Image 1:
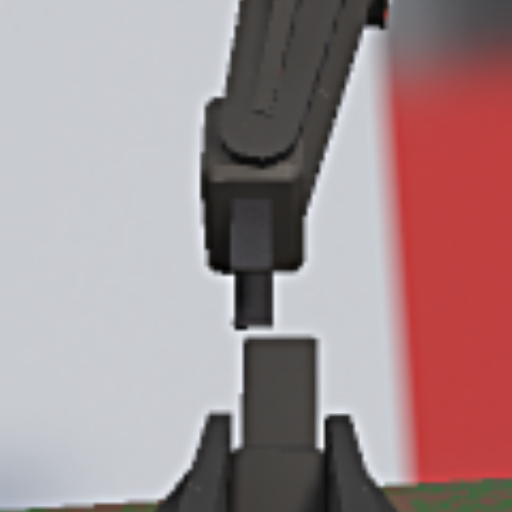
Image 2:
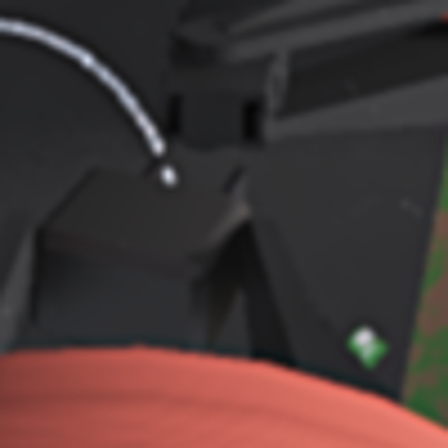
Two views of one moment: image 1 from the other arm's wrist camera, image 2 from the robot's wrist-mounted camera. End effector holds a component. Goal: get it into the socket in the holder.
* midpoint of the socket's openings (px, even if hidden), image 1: x=280, y=368
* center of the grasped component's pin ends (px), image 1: x=251, y=299
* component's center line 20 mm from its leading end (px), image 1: x=253, y=215
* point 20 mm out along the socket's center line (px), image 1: x=282, y=259
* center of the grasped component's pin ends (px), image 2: x=202, y=175
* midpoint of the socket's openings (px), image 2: x=212, y=118
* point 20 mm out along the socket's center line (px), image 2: x=197, y=172
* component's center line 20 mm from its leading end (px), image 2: x=159, y=237
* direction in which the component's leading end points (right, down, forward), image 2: [0.35, -0.35, 0.87]
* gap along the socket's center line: 12 mm
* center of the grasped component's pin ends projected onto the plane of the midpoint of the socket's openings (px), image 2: x=211, y=143
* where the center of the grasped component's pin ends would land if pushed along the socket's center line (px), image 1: x=249, y=367
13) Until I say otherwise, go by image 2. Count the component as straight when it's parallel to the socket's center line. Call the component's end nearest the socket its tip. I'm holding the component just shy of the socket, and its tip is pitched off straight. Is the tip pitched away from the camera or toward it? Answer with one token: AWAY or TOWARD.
TOWARD
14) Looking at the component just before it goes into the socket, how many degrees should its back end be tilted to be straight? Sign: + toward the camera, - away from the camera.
+3°
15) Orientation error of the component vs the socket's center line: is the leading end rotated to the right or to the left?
right
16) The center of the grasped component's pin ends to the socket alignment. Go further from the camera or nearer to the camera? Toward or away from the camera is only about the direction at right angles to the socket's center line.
nearer
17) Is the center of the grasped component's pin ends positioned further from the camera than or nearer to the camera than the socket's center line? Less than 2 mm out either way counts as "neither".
further
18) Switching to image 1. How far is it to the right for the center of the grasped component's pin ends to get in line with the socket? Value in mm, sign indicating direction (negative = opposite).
5
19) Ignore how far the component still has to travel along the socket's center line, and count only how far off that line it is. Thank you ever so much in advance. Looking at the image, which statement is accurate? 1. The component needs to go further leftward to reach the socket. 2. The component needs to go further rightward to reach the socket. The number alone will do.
2
